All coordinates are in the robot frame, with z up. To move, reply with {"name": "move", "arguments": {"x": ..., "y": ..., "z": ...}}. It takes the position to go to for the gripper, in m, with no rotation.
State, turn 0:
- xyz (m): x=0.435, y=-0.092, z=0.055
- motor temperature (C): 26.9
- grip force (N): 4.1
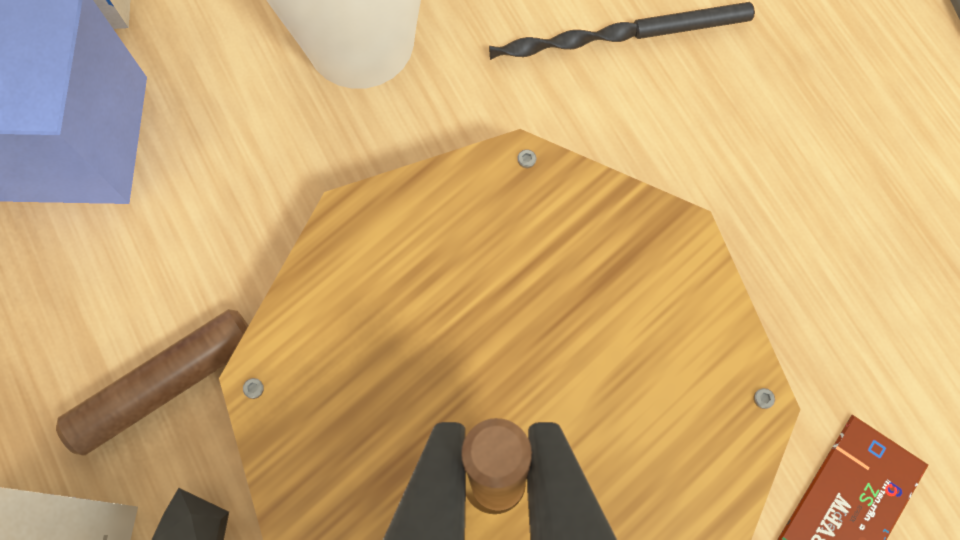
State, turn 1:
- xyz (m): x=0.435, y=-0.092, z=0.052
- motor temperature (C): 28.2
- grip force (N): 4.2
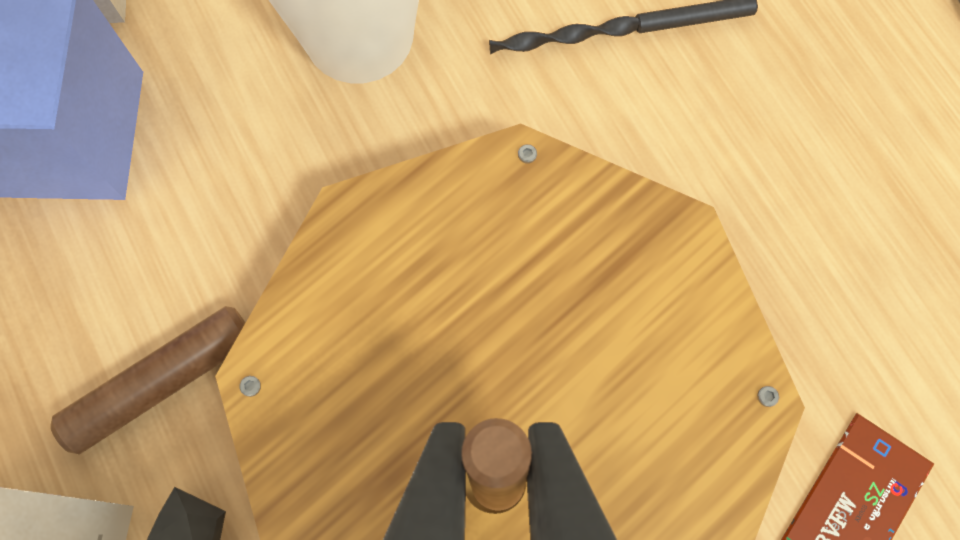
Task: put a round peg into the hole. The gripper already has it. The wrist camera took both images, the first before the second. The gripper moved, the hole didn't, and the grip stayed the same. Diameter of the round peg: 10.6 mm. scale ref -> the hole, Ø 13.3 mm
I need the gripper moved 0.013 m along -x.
{"name": "move", "arguments": {"x": 0.422, "y": -0.092, "z": 0.052}}
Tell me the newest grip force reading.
4.2 N
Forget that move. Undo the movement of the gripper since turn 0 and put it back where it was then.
{"name": "move", "arguments": {"x": 0.435, "y": -0.092, "z": 0.055}}
